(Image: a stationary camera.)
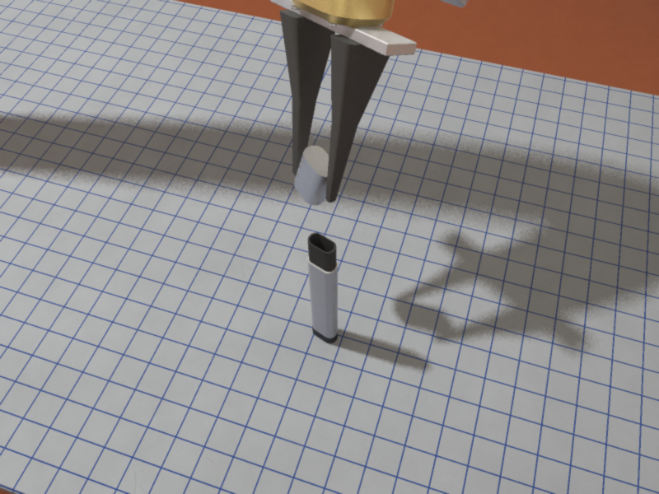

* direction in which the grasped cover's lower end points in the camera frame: [-0.23, 0.48, 0.84]

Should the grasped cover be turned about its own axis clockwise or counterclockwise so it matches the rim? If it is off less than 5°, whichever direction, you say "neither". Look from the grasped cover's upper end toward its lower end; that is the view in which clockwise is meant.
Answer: counterclockwise

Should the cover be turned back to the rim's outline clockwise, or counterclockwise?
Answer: counterclockwise
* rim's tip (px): (321, 242)
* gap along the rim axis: 3 mm

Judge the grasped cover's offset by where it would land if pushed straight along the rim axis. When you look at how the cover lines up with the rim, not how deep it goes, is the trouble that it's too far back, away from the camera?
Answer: Yes

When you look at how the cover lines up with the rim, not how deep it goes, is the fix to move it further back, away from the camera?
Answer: No

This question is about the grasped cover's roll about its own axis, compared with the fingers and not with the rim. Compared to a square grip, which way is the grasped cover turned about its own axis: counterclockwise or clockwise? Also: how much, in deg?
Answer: counterclockwise, 4.5°

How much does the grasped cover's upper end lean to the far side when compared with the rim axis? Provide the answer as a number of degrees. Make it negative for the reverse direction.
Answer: -5.2
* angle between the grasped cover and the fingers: 27.7°
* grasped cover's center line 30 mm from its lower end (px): (319, 162)
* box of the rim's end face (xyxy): [307, 232, 336, 253]

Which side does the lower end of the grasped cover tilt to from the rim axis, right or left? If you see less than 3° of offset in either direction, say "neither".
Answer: left

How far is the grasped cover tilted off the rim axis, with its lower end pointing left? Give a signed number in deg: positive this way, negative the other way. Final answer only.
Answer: 13.7
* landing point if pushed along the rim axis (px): (309, 194)
